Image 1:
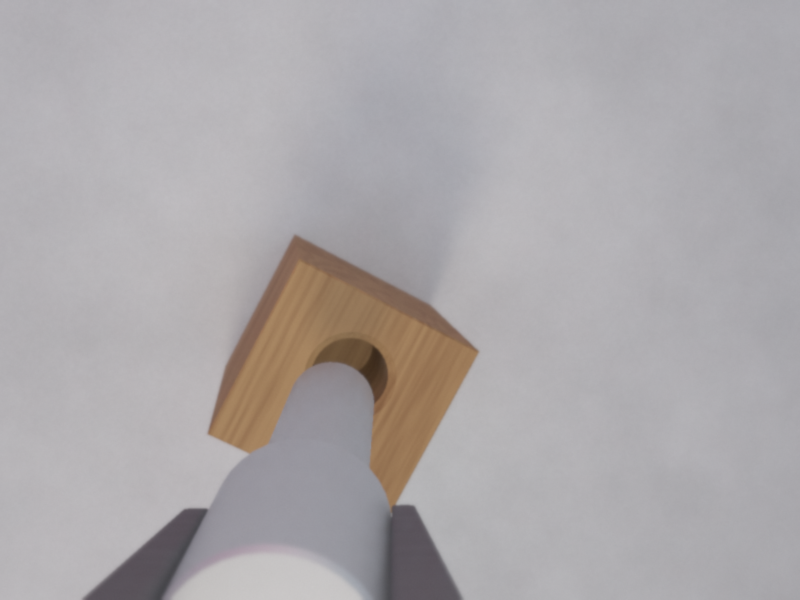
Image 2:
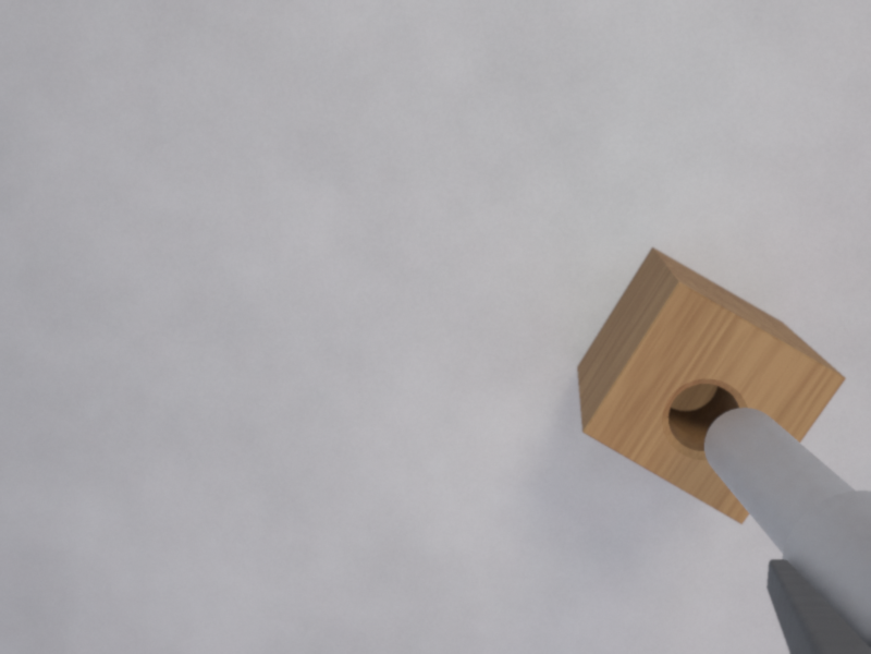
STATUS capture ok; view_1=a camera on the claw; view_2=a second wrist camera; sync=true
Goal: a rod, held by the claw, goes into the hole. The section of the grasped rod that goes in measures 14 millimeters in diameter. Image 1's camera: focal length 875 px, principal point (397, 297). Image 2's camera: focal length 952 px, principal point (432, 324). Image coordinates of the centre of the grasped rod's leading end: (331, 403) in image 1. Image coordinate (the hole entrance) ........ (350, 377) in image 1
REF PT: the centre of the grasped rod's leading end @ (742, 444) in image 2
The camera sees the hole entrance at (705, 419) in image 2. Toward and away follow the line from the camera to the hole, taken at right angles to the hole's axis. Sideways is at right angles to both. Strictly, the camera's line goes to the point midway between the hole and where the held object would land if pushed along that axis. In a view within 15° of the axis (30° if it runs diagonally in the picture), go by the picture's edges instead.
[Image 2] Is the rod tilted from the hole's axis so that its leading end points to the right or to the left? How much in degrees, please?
6 deg left
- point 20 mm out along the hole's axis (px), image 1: (360, 407)
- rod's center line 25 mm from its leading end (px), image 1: (319, 454)
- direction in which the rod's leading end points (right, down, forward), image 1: [-0.01, -0.16, 0.99]
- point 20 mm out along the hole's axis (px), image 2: (722, 453)
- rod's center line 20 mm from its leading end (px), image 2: (781, 484)
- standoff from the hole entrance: 15.4 mm
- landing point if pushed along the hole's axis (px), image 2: (727, 419)
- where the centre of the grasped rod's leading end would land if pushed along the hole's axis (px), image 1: (326, 380)
